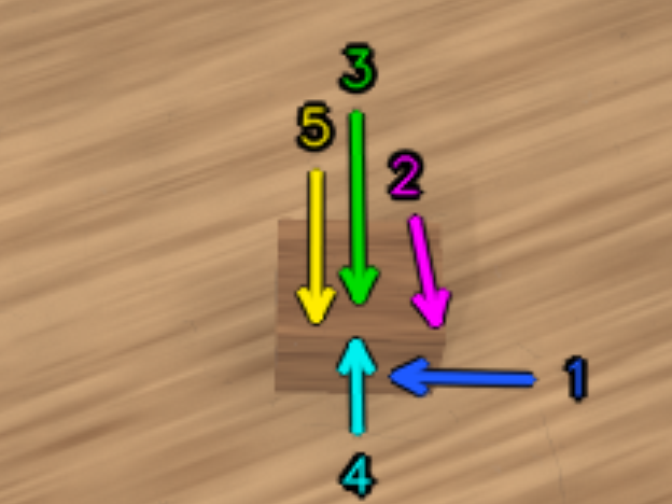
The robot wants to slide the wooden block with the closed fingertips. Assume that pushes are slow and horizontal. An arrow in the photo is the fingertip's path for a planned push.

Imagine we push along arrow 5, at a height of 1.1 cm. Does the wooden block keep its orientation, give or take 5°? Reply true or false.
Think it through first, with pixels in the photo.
The push goes from (316, 173) to (316, 317).
In the photo, it goes mostly down.
The center of mass is at (356, 308). Projected to the push's height, it's at (354, 321).
The push's line passes left of the center of mass.
Pushing down, left of the center of mass, turns it counterclockwise.
Answer: false
